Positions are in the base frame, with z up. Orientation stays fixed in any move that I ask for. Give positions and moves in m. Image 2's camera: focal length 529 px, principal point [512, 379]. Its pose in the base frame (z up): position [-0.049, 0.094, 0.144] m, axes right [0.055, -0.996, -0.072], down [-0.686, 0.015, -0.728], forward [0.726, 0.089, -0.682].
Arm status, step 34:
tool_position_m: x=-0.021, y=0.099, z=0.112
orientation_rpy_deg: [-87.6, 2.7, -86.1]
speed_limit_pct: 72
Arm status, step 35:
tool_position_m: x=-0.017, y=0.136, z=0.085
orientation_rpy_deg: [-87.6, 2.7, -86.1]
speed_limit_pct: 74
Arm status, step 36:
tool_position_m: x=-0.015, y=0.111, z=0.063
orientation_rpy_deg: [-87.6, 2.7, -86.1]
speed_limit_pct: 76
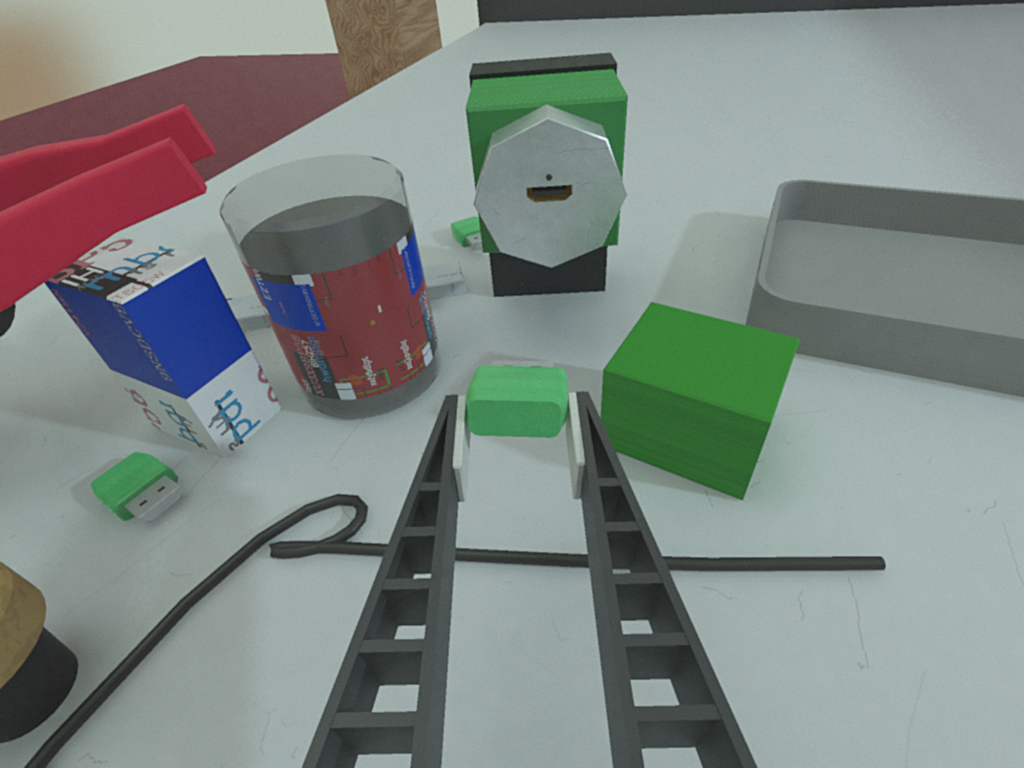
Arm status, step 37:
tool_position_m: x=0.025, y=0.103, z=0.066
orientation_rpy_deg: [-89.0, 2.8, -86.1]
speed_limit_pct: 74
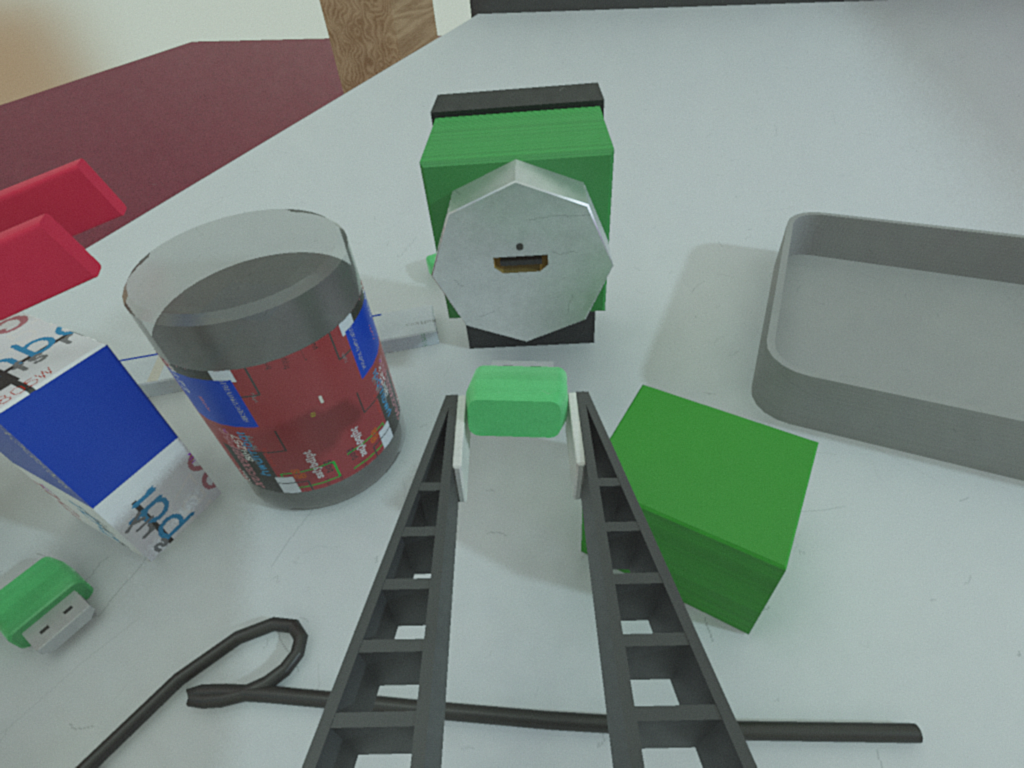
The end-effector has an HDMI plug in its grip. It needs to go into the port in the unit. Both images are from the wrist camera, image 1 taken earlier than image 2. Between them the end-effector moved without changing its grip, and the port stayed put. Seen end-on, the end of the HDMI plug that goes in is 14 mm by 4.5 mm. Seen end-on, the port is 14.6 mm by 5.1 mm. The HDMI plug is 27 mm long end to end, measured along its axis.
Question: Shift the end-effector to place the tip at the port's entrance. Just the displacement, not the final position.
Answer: x=0.033, y=0.001, z=0.008

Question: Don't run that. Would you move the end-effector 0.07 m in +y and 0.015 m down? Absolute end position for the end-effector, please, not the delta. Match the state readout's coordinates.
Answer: x=0.025, y=0.173, z=0.051

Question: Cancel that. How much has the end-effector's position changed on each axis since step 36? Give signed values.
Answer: x=0.040, y=-0.008, z=0.003
